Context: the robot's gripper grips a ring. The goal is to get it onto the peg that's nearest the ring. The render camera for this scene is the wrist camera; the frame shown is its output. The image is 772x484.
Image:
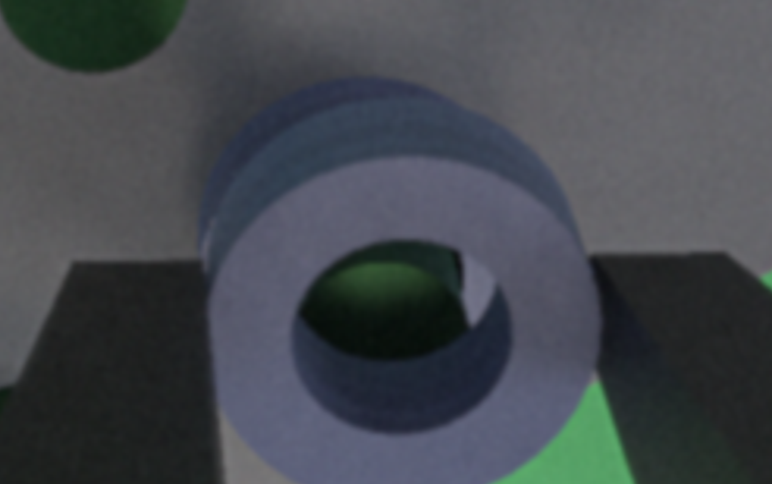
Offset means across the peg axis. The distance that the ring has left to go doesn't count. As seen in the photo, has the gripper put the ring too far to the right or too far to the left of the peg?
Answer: It has put it too far to the right.
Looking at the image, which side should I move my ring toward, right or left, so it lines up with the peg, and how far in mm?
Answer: Left, 1.4 mm
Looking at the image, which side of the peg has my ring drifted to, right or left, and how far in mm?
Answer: Right, 1.4 mm
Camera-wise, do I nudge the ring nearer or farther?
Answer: farther
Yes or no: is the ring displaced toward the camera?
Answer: Yes
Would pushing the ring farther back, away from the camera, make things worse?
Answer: No
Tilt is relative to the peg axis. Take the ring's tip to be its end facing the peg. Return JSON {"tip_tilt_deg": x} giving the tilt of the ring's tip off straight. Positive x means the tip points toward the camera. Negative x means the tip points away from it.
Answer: {"tip_tilt_deg": 2}
